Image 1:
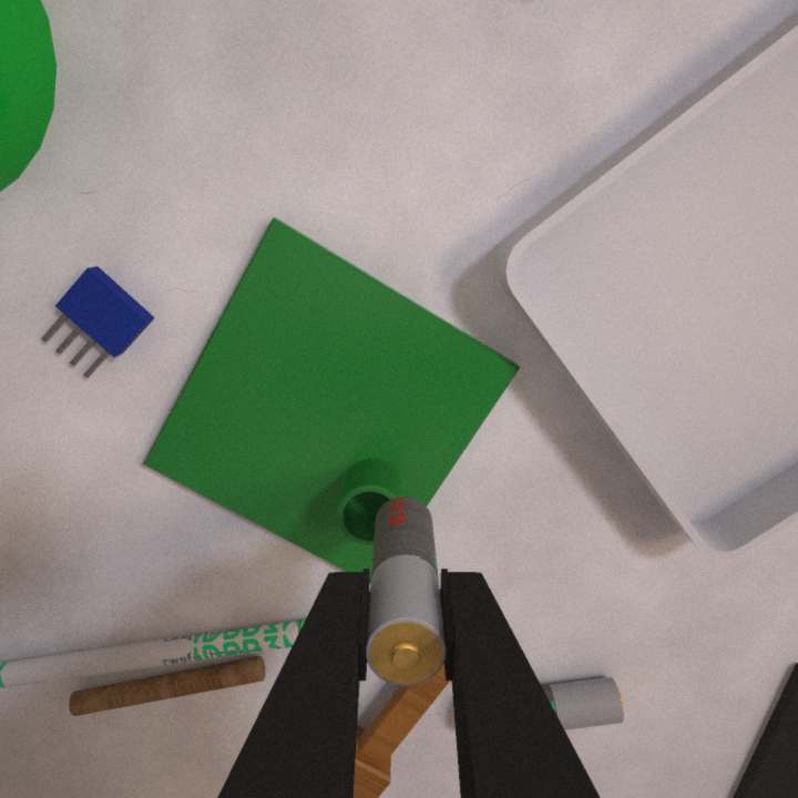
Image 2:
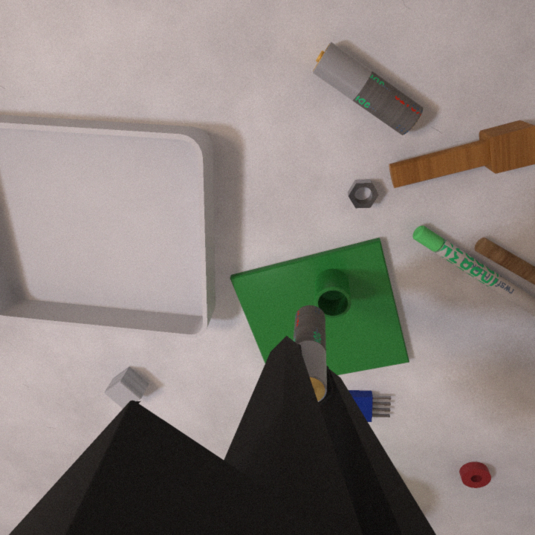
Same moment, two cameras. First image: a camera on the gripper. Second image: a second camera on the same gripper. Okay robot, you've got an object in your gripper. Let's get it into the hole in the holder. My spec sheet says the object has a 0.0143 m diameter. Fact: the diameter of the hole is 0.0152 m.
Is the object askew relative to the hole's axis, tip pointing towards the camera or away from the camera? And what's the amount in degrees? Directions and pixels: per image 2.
0.2° away
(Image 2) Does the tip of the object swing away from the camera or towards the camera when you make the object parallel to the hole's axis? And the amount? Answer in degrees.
0.2° towards
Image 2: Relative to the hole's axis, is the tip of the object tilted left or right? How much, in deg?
0.2° left
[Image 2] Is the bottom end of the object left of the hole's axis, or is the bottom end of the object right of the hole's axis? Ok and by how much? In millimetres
11 mm left
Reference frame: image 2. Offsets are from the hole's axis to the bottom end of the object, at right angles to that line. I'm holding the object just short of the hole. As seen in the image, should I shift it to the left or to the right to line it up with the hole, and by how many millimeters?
To the right, 11 mm
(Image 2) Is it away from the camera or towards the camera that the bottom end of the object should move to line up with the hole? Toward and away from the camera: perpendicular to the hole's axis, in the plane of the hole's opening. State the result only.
Away
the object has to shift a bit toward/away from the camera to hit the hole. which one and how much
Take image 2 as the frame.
away, 2 mm
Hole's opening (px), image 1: (370, 516)
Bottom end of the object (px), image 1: (403, 522)
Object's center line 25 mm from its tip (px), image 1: (404, 576)
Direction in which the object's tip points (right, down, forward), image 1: [0.00, -0.28, 0.96]
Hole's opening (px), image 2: (332, 303)
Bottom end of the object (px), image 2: (310, 317)
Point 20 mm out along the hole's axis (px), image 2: (333, 325)
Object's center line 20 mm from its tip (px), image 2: (309, 342)
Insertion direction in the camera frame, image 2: [0.11, -0.45, 0.89]
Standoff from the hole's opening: 16 mm
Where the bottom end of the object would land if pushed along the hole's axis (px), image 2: (310, 300)
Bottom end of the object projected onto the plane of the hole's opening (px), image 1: (403, 495)
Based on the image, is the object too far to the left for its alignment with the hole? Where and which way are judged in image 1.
No
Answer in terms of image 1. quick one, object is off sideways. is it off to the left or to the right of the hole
to the right
